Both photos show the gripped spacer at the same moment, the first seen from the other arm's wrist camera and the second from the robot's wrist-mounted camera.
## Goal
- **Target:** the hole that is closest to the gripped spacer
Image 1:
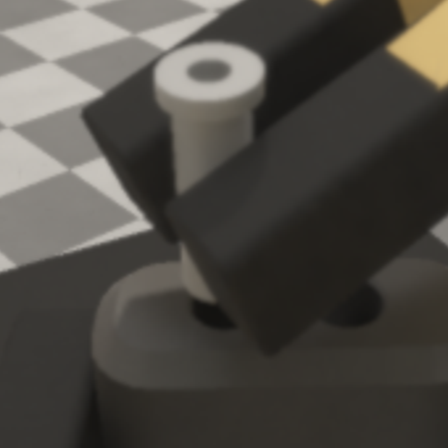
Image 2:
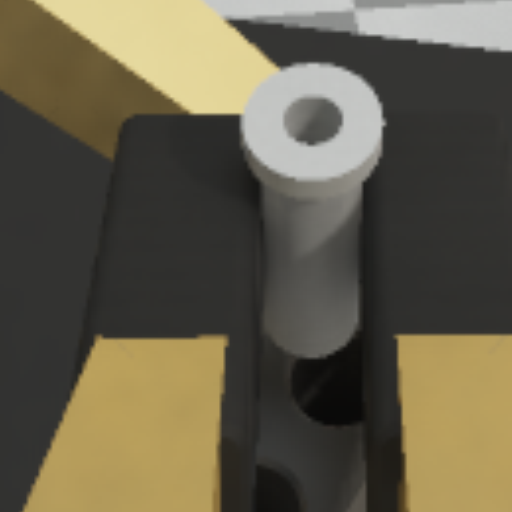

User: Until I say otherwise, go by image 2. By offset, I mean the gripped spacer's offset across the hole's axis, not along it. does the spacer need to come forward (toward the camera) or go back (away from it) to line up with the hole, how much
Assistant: forward, 2 mm

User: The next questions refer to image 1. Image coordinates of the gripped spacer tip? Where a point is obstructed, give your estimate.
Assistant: [220, 276]

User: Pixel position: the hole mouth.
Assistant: [227, 300]

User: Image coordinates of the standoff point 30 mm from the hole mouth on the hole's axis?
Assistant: [214, 30]

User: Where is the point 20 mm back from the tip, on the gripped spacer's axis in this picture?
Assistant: [210, 93]

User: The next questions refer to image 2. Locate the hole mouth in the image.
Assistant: [338, 376]

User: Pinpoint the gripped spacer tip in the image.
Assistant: [311, 314]

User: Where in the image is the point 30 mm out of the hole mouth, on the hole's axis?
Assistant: [344, 118]

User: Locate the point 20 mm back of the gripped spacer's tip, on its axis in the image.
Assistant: [312, 141]

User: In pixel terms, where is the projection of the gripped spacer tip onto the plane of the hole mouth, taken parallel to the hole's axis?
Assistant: [311, 354]

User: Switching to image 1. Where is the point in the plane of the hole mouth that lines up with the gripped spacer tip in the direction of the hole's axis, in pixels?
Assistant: [222, 320]
